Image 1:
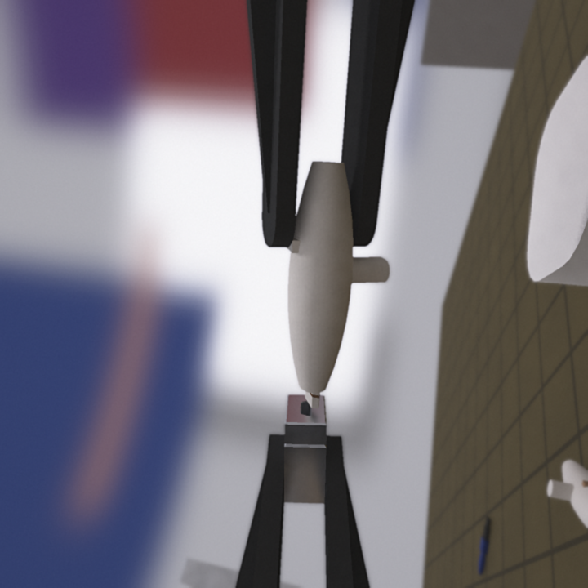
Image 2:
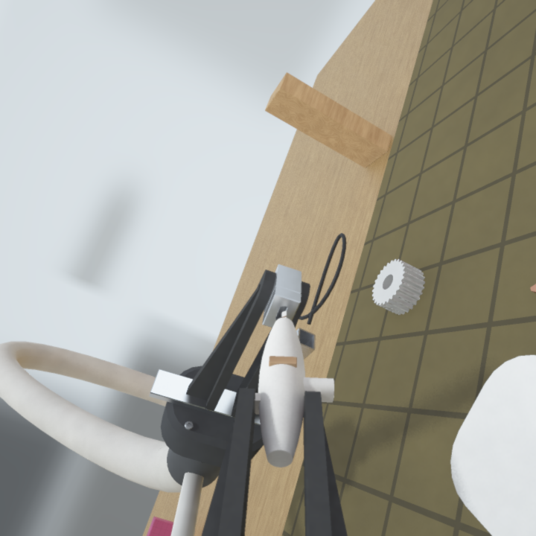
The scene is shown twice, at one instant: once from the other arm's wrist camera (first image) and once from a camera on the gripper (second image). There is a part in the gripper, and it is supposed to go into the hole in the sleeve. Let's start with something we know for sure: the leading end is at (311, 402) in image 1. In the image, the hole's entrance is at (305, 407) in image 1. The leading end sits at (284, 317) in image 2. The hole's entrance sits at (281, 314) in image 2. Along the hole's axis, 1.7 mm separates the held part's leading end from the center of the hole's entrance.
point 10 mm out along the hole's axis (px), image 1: (306, 372)
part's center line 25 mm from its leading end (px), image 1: (317, 312)
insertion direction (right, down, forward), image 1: [-0.01, 0.97, 0.26]
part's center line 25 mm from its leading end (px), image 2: (282, 364)
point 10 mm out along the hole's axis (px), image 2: (279, 329)
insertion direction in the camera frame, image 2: [0.08, -0.51, 0.86]
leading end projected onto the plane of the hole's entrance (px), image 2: (284, 315)
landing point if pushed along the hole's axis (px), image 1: (311, 407)
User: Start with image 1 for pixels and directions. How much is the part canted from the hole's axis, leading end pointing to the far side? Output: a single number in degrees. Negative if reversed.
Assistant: 2.3
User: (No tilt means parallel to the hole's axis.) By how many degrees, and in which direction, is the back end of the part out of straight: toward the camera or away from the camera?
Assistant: 2.3°, toward the camera
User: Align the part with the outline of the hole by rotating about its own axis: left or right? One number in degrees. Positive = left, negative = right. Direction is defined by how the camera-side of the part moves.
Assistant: 17.8
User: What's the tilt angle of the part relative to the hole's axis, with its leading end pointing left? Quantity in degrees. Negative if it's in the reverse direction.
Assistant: 2.5
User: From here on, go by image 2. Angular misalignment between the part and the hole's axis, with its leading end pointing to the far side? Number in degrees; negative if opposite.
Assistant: -2.9
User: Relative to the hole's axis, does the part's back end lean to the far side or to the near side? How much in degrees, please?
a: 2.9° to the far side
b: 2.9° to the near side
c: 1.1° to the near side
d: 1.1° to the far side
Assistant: a
